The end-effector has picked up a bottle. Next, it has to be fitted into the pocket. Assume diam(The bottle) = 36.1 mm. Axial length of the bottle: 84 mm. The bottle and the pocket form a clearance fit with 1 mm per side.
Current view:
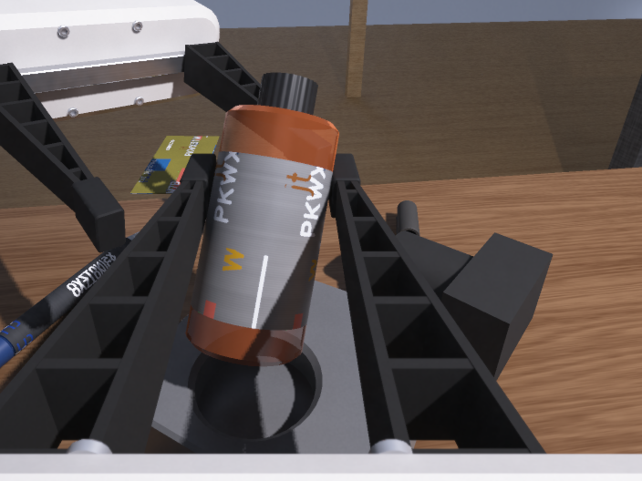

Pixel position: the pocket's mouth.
[255, 377]
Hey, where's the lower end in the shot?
[243, 345]
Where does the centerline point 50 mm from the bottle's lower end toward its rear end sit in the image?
[271, 185]
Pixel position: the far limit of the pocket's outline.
[252, 331]
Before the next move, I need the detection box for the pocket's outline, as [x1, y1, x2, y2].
[194, 331, 315, 434]
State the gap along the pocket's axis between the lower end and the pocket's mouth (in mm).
11.2 mm
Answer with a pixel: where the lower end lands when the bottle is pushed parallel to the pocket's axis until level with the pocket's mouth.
[244, 371]
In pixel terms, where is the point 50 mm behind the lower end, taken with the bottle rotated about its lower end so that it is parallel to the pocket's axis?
[234, 206]
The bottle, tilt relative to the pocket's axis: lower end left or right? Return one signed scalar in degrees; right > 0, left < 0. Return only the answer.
-13.3
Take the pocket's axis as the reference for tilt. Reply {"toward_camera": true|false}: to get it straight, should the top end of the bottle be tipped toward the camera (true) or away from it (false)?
{"toward_camera": true}
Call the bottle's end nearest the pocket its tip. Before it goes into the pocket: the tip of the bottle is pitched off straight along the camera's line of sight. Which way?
Toward the lens
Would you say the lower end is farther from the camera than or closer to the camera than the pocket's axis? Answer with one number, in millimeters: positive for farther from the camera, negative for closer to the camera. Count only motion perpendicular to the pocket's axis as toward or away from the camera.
2.6
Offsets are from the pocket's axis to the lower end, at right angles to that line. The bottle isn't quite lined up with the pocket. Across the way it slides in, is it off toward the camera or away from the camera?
away
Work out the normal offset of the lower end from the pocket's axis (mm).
4.2 mm
